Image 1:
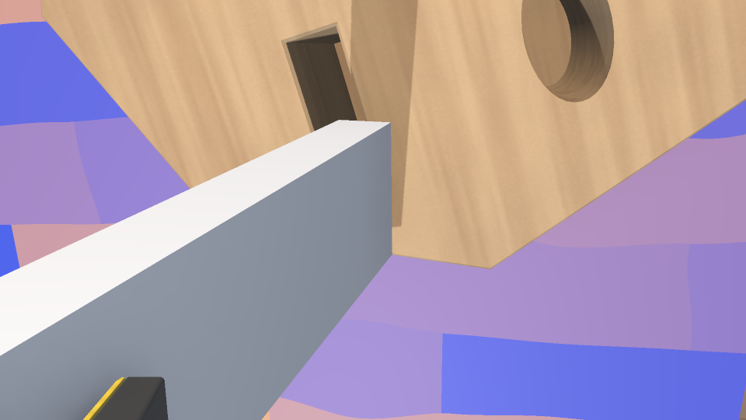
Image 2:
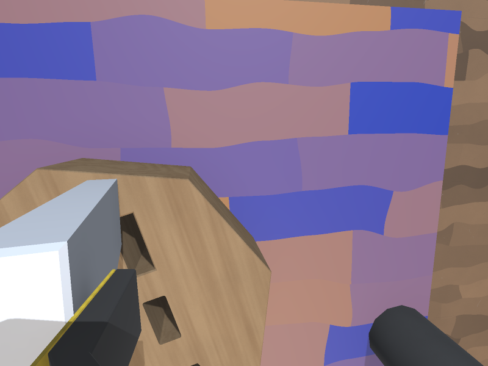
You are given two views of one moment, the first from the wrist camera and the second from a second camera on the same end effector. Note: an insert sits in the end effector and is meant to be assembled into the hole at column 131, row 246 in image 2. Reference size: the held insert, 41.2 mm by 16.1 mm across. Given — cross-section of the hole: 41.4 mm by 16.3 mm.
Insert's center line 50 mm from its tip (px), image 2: (93, 234)

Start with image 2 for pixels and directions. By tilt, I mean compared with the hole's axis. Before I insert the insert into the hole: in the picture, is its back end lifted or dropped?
Lifted

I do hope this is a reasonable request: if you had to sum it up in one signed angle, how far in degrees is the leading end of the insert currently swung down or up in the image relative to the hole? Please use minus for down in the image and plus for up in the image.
-4°
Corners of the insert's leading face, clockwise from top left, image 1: (344, 123), (388, 125), (389, 248), (348, 243)
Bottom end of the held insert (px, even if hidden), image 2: (105, 212)
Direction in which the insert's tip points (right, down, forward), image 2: [-0.34, -0.10, 0.94]
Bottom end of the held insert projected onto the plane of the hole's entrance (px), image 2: (108, 210)

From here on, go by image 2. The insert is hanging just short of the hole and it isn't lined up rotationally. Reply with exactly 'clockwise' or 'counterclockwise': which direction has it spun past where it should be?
clockwise

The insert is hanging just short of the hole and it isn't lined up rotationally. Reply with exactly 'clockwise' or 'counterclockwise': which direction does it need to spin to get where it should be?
counterclockwise
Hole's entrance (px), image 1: (330, 101)
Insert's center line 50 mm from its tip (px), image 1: (290, 251)
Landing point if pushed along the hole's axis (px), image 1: (371, 182)
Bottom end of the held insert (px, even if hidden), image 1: (367, 187)
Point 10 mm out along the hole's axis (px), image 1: (323, 105)

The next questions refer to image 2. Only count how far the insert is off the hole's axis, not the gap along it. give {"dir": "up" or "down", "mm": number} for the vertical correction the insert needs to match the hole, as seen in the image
{"dir": "down", "mm": 25.0}

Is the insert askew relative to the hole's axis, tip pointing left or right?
Left

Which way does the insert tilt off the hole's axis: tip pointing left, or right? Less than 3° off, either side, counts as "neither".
Left

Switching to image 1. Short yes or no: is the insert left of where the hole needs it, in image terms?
No
